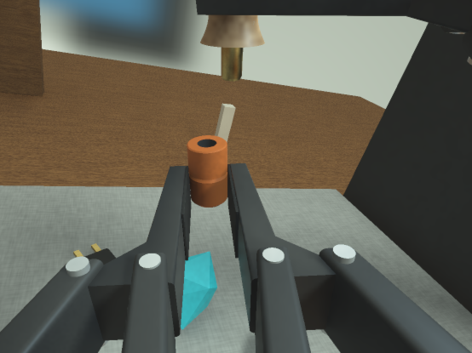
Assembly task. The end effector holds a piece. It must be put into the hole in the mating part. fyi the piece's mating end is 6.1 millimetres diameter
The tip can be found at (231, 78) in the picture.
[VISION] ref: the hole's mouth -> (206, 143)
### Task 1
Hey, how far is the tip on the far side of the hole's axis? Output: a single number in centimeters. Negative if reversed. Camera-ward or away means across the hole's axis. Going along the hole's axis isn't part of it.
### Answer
-0.8

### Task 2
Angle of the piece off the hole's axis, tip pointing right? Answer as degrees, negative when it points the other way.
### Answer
-1.6
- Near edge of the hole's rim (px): (206, 147)
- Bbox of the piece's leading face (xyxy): [222, 76, 240, 81]
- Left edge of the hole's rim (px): (197, 143)
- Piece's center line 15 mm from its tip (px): (232, 21)
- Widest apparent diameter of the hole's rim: 19 px
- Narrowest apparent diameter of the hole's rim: 8 px
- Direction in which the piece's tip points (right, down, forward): [0.00, 0.85, 0.53]
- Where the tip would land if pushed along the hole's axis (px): (231, 153)
